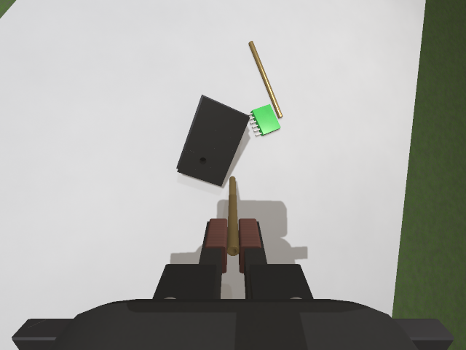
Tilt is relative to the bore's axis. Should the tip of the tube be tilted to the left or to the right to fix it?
The tip should be tilted to the left.
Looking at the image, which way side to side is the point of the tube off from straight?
Right
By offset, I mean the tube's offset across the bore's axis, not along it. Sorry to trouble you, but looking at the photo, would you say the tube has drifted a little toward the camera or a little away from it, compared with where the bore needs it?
away
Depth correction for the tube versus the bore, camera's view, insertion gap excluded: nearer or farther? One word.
nearer
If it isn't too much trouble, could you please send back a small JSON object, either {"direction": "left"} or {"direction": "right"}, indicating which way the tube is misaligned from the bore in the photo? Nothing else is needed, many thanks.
{"direction": "right"}
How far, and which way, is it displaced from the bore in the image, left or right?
22.7 mm right
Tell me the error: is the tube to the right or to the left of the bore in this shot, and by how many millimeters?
To the right, 22.7 millimeters
